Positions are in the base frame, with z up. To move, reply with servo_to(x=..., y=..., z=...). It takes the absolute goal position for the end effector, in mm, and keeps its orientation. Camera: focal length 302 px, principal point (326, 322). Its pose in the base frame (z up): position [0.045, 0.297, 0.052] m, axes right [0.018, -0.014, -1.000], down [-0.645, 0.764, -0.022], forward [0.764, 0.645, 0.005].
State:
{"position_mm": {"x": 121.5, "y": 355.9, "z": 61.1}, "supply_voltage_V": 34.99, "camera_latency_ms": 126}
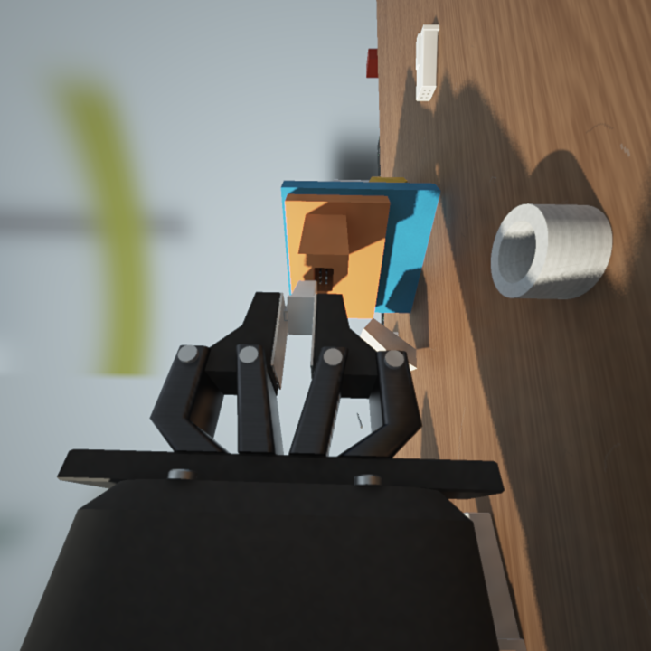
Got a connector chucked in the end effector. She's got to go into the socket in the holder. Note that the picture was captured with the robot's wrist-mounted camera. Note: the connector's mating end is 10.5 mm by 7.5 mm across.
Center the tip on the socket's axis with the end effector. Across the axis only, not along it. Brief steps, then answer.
Now at {"x": 121.5, "y": 355.9, "z": 61.1}
Move by {"x": 0.0, "y": -4.0, "z": -6.1}
x: 121.5 + 0.0 = 121.5
y: 355.9 - 4.0 = 351.9
z: 61.1 - 6.1 = 55.0
Final answer: servo_to(x=121.5, y=351.9, z=55.0)
